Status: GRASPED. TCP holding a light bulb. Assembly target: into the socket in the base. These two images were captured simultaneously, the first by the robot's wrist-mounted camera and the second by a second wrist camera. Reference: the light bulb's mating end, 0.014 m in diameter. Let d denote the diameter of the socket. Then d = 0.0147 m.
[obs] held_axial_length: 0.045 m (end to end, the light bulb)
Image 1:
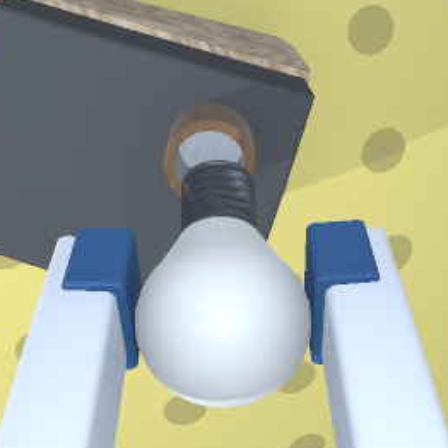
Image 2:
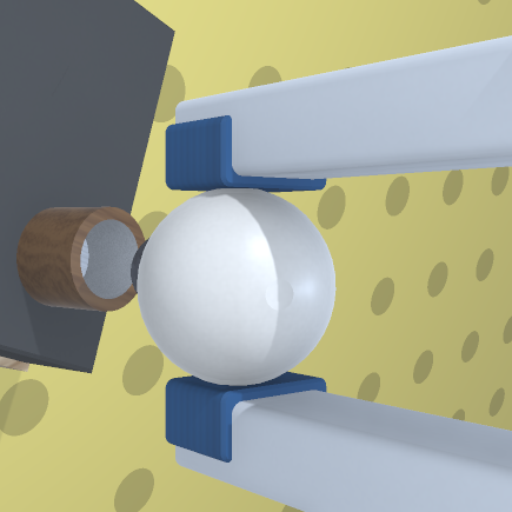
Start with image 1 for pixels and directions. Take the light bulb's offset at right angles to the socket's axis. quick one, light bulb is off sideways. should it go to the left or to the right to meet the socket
to the left
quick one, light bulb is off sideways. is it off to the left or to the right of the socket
to the right
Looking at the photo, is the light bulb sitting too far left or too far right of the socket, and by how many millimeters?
Too far right, 1.6 mm
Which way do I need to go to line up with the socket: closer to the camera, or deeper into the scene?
Deeper into the scene.
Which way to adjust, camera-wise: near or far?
Far.
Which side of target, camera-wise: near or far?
Near.
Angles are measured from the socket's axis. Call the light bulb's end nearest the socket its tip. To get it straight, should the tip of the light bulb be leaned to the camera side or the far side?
Lean it 28.5° to the far side.
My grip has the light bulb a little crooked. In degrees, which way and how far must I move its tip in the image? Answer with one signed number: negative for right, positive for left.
-2.8°
